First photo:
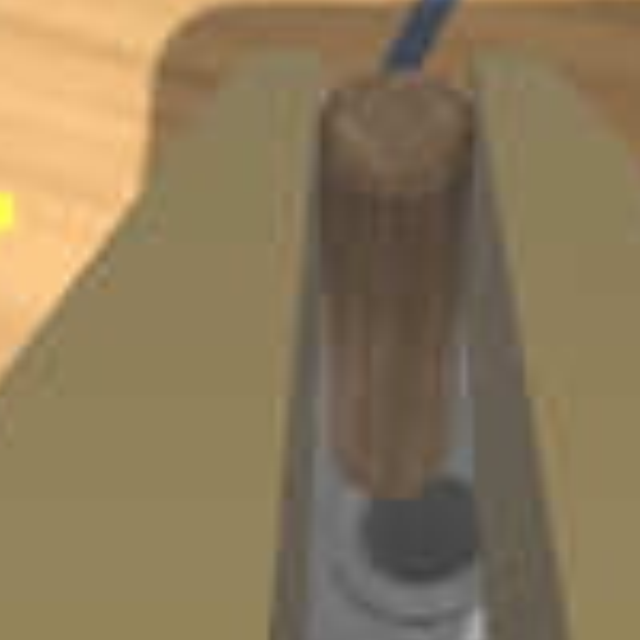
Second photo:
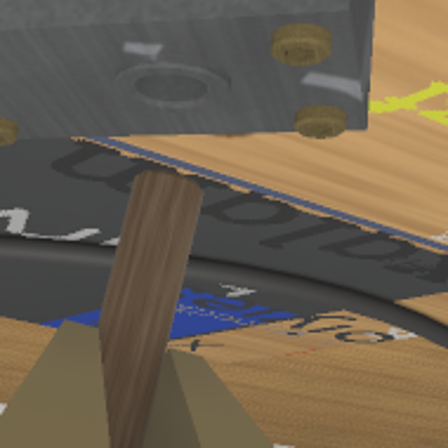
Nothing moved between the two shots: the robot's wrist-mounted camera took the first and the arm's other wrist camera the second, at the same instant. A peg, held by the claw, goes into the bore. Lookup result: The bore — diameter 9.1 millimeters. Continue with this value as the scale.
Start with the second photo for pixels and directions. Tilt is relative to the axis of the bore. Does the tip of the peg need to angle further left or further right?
Further left

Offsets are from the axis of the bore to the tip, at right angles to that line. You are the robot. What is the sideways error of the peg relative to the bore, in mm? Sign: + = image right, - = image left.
+1 mm

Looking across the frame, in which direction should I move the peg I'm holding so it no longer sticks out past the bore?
To the left.
